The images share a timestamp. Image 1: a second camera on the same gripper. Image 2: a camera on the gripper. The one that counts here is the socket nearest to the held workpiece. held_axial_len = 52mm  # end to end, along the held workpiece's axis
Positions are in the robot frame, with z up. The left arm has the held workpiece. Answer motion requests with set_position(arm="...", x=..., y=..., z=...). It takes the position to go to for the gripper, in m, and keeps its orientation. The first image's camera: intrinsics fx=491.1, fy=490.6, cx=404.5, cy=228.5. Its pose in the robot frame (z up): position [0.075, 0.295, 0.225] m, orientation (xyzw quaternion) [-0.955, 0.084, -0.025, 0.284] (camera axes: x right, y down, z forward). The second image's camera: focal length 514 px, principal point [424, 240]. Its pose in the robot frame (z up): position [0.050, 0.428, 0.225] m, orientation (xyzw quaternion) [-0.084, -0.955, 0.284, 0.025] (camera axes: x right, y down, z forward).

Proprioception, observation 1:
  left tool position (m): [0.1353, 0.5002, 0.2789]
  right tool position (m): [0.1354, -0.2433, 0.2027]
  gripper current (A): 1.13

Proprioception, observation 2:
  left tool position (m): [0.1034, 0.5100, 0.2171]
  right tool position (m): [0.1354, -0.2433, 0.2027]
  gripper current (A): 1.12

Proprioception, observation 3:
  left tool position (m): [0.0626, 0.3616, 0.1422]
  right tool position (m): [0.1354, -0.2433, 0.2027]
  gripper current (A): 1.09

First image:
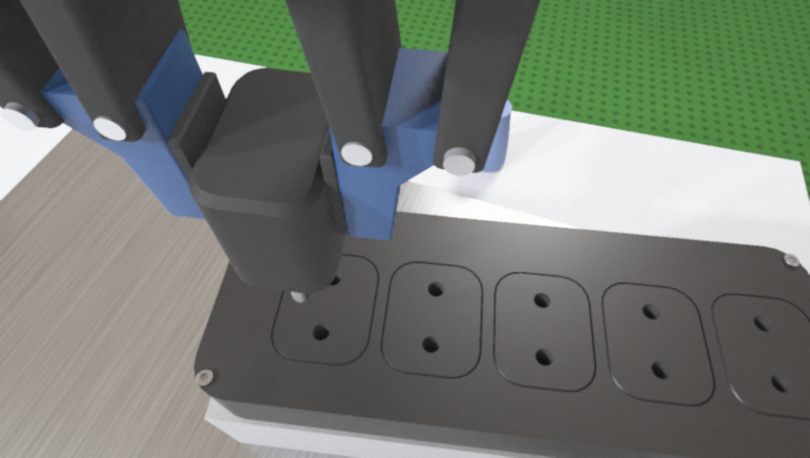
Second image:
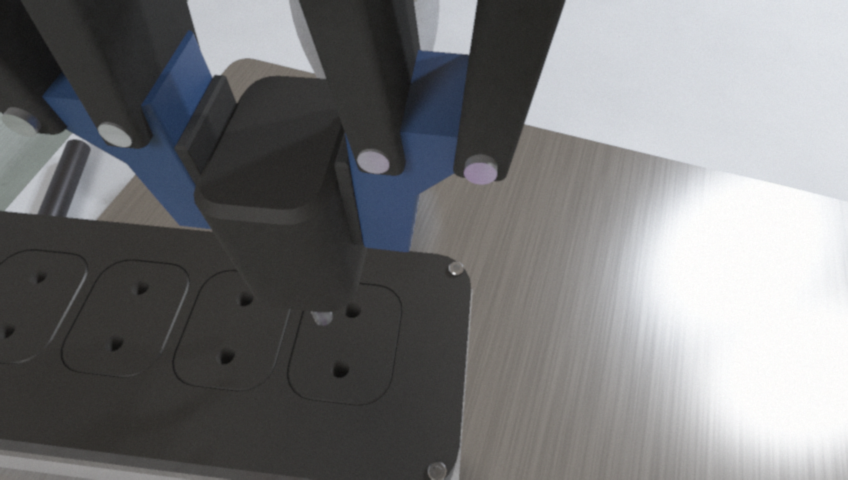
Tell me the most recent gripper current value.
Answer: 1.09 A

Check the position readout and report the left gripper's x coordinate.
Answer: 0.0626

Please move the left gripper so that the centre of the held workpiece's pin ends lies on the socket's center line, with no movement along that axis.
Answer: set_position(arm="left", x=0.0632, y=0.3634, z=0.1422)
